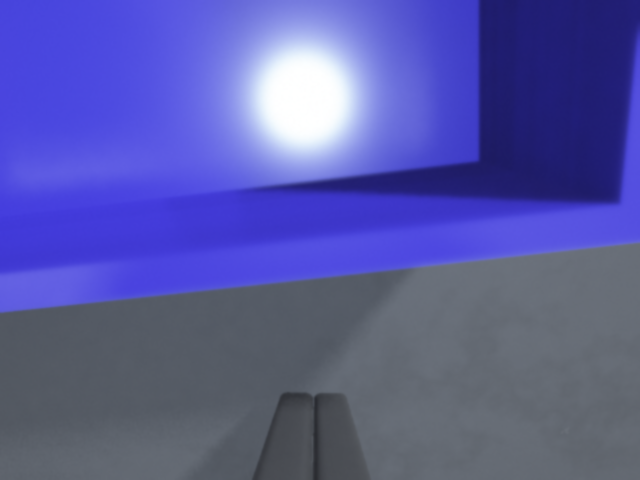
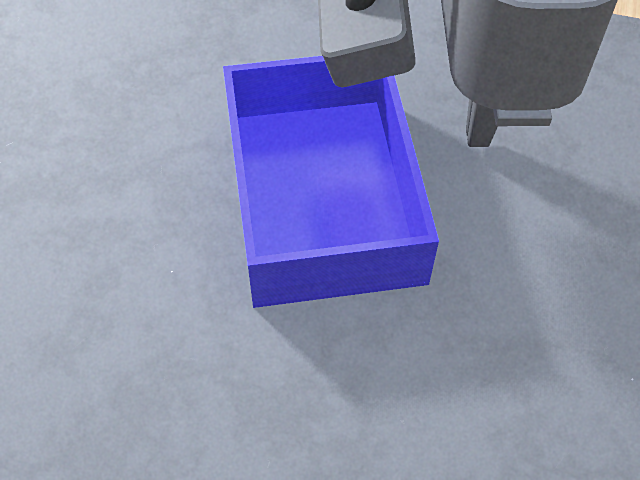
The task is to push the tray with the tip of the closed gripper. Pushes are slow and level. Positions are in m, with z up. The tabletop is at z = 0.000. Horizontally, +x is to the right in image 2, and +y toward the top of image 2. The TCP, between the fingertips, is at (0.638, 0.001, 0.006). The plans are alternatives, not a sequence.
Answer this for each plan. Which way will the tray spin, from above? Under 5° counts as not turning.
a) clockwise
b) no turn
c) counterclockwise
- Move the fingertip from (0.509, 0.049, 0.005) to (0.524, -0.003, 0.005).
c
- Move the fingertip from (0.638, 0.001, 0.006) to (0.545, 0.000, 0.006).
c
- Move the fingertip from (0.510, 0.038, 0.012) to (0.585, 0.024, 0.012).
a
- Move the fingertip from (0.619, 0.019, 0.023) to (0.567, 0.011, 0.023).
c
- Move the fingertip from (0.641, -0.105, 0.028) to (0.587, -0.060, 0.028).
a
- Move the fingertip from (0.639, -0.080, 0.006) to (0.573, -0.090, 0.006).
a
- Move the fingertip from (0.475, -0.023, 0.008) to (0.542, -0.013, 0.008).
a
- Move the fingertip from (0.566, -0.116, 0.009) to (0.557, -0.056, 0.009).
b
